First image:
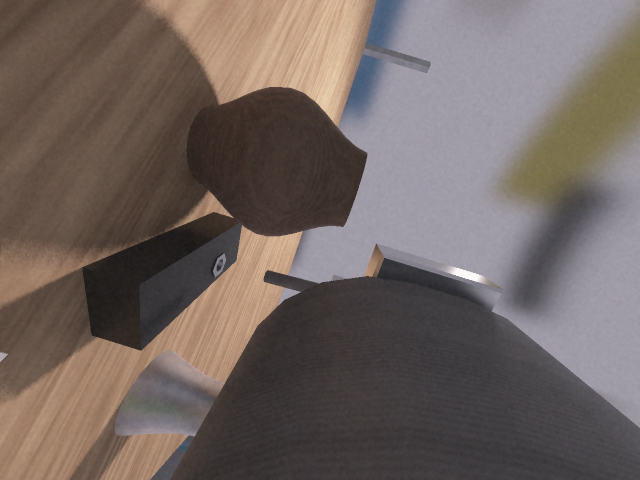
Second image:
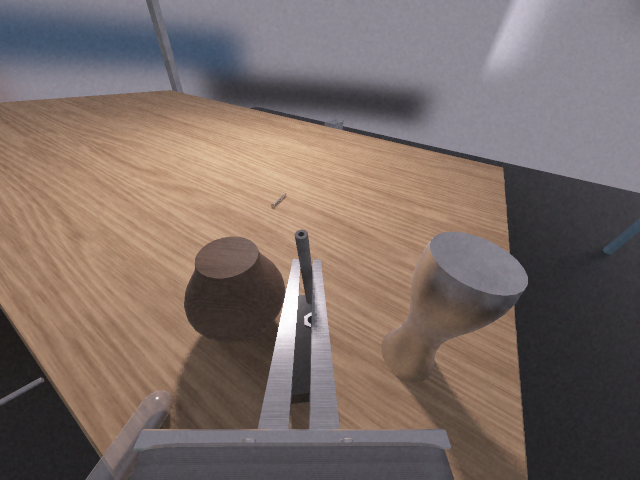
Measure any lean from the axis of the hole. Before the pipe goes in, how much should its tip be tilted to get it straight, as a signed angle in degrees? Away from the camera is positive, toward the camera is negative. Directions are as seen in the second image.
-7.7°

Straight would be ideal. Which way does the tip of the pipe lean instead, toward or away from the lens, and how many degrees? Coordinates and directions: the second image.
Away from the lens, 7.7°

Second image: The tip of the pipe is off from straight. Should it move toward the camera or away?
toward

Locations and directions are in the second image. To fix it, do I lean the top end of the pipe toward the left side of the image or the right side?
Right side

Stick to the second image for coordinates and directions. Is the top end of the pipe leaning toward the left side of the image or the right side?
Left side

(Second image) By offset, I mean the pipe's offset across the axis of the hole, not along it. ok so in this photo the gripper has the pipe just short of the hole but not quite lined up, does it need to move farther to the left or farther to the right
farther to the right

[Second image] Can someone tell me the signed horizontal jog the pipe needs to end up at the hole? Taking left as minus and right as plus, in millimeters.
+2.3 mm

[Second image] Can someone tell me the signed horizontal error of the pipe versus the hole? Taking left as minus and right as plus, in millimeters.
-2.3 mm
